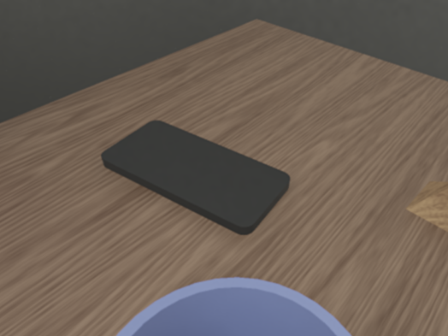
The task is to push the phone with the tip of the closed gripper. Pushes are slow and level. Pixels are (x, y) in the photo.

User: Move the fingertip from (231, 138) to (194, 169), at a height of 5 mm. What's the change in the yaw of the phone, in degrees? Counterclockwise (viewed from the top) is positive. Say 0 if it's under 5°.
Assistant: 0
